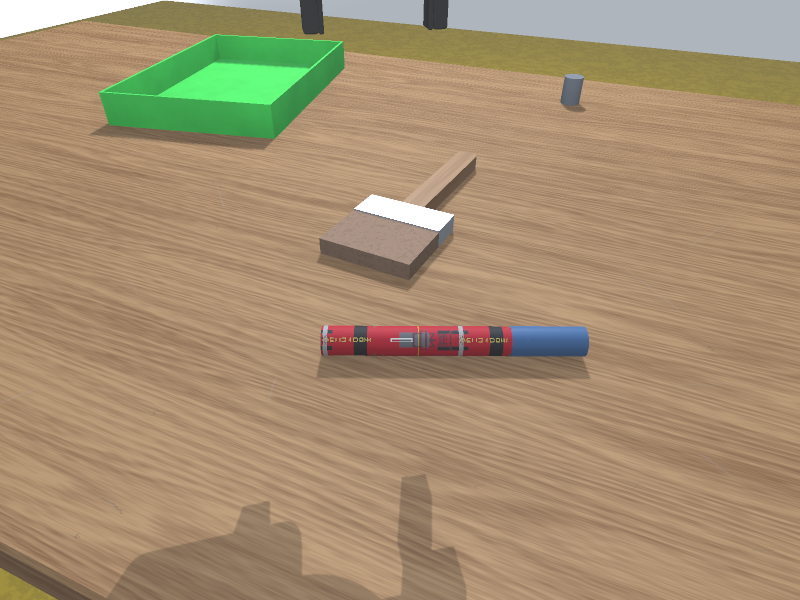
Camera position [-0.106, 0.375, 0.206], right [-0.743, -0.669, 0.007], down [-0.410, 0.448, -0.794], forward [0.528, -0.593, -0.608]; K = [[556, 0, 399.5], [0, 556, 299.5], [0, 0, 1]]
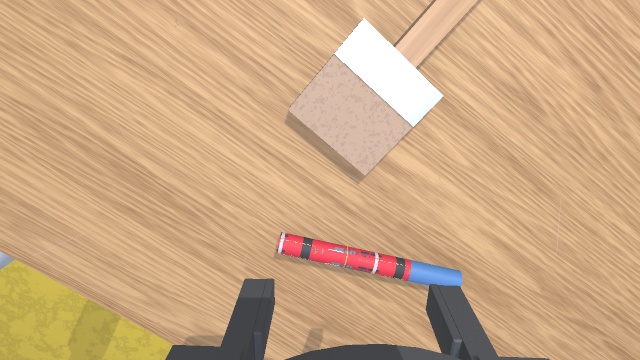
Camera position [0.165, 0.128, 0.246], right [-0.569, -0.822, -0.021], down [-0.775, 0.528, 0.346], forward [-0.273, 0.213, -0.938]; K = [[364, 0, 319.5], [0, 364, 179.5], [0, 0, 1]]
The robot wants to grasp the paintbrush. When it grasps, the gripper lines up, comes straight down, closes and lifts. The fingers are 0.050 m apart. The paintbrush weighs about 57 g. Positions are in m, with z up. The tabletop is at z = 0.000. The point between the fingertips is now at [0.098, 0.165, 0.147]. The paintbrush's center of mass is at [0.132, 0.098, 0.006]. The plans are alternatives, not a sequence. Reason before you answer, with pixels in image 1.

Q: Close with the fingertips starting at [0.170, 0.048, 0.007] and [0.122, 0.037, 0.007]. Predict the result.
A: Open fingertips: [413, 177] and [469, 191]
Their height above the table: 0.007 m
Way in: clear.
The fingers overlap it by 0.005 m from their tips.
Width at the pads: 0.017 m
Once gripped, the pads press on it head-on.
Weight: about 57 g
Center of mass: [408, 215], 0.058 m horizontally from the middle of where it's gripped
The pads can hold that.
Answer: It's held firmly, and lifts cleanly.

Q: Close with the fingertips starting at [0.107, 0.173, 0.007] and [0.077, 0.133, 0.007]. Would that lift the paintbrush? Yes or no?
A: Open fingertips: [360, 268] and [436, 260]
Their height above the table: 0.007 m
Way in: clear.
The fingers overlap it by 0.005 m from their tips.
They meet a corner or a slope.
That's too steep for friction to hold.
Answer: No
